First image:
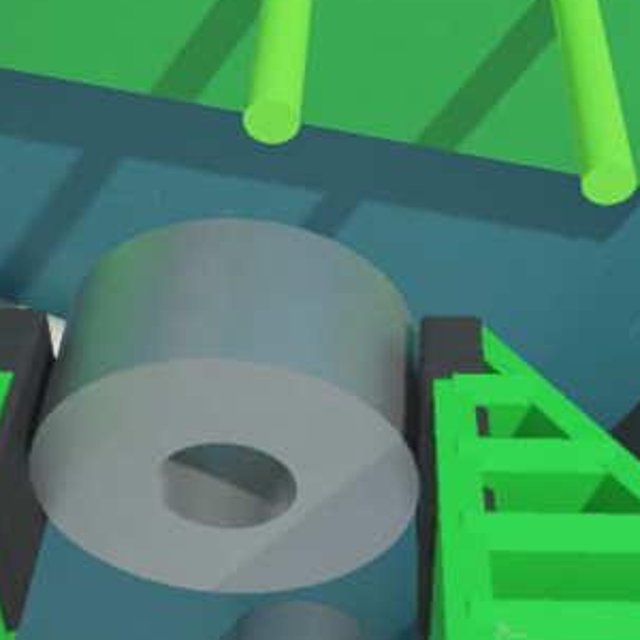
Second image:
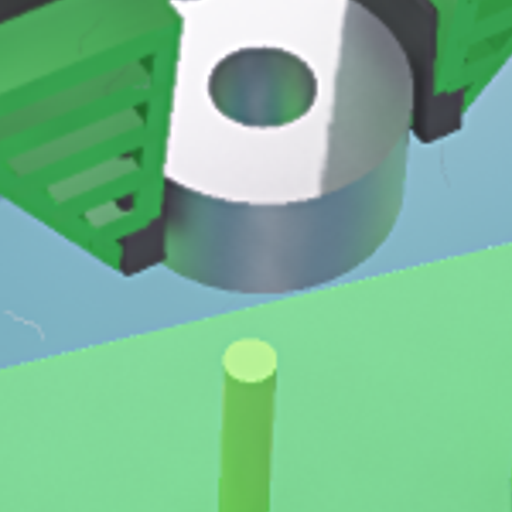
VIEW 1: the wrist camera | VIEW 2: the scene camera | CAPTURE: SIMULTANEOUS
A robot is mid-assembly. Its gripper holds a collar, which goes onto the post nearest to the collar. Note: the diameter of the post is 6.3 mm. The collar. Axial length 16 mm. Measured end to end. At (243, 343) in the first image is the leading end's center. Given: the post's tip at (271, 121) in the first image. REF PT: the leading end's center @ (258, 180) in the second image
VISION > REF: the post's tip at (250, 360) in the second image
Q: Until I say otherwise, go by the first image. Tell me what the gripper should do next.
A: It's lined up and straight, so push it straight on.
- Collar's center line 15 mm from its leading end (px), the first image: (226, 481)
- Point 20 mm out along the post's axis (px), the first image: (255, 247)
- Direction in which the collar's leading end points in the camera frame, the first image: [0.01, -0.64, 0.77]
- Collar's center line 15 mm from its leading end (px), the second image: (262, 90)
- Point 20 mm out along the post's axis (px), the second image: (255, 253)
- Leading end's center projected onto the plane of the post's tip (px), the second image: (250, 359)
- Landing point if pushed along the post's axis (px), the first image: (271, 121)
